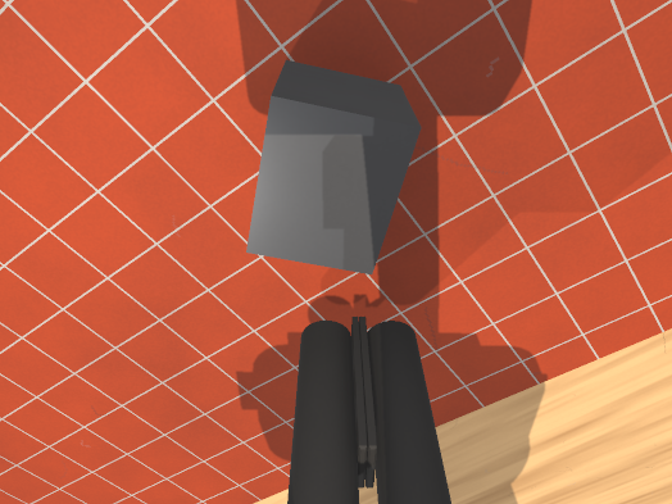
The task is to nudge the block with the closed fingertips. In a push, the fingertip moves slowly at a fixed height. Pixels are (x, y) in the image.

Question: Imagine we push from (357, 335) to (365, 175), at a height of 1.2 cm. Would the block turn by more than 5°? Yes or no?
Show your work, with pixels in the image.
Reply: In the image, it goes mostly up.
The center of mass is at (327, 164).
The push's line passes right of the center of mass.
Pushing up, right of the center of mass, turns it counterclockwise.
Answer: Yes
